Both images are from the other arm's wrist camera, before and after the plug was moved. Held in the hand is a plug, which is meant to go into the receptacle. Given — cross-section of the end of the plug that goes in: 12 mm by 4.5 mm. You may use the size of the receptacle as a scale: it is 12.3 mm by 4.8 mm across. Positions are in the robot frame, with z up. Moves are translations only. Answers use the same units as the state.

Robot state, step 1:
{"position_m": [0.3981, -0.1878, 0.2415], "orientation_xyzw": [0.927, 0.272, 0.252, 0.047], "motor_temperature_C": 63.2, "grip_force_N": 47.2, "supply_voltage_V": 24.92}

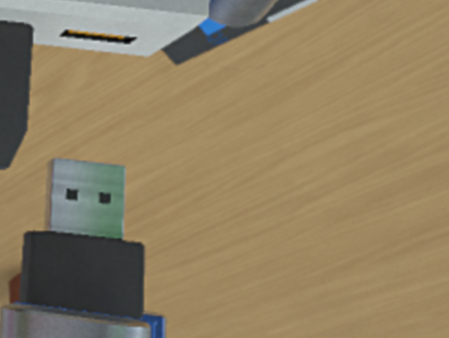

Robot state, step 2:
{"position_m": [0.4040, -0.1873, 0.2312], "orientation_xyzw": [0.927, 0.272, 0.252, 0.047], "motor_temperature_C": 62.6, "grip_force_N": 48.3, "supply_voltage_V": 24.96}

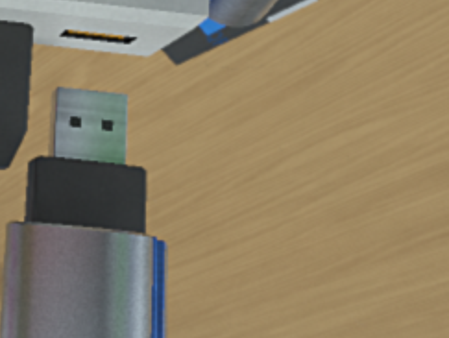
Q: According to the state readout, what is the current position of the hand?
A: [0.4040, -0.1873, 0.2312]
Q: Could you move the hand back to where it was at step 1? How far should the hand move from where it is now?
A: [-0.0059, -0.0005, 0.0103]
